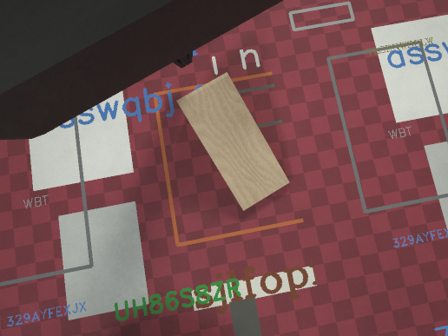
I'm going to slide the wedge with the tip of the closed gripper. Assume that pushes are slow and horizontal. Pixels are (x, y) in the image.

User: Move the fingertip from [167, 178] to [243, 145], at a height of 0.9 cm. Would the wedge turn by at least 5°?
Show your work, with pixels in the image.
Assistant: In the image, it goes mostly right.
The center of mass is at [228, 132].
The push's line passes below the center of mass.
Pushing right, below the center of mass, turns it counterclockwise.
Answer: Yes
